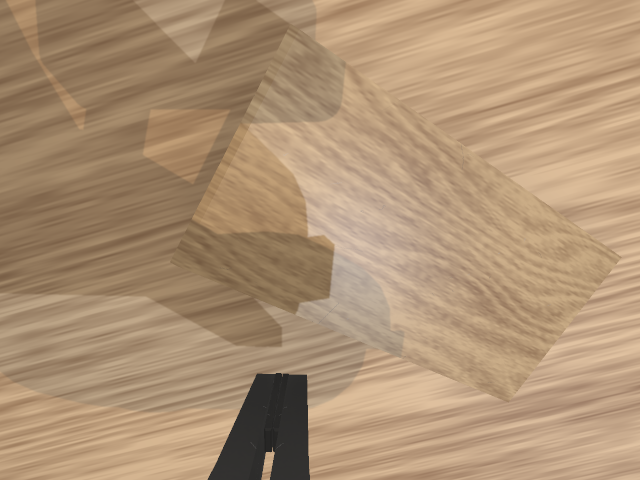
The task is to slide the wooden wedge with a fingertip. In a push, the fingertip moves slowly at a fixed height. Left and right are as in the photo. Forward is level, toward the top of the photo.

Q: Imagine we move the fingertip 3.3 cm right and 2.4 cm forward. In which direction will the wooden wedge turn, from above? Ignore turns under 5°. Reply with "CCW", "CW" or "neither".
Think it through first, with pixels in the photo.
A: The push goes from (282, 382) to (397, 304).
In the photo, it goes mostly right.
The center of mass is at (374, 226).
The push's line passes below the center of mass.
Pushing right, below the center of mass, turns it counterclockwise.
Answer: CCW

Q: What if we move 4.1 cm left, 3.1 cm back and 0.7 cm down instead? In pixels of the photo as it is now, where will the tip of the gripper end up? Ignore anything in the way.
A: (161, 453)

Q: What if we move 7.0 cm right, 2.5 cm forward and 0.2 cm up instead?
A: (535, 305)

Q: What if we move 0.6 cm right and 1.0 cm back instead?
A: (304, 412)

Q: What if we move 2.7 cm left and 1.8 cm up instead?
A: (166, 426)
